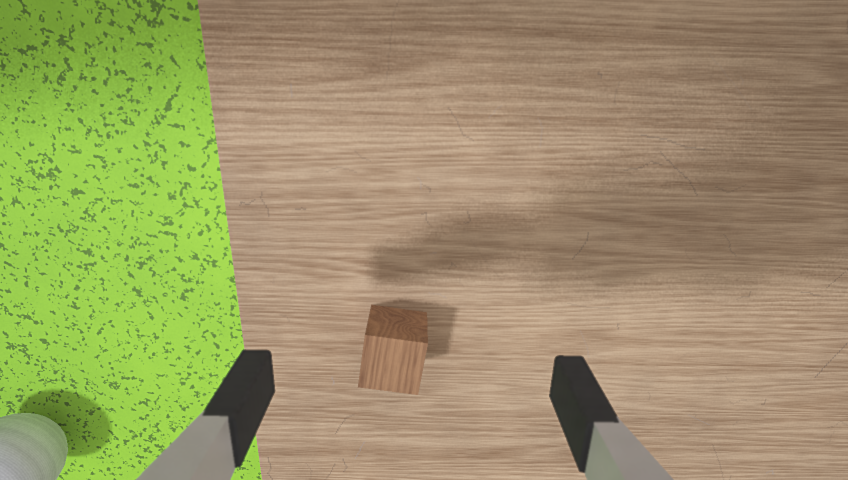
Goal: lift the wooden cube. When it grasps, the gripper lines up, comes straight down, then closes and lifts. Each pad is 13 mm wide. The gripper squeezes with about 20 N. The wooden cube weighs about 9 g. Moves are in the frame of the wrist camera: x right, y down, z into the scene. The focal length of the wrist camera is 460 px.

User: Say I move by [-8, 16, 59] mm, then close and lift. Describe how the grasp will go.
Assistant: It's held firmly, and lifts cleanly.

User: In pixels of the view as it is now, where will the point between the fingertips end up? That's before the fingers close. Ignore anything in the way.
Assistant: [397, 370]

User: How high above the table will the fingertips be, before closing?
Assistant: 12 mm
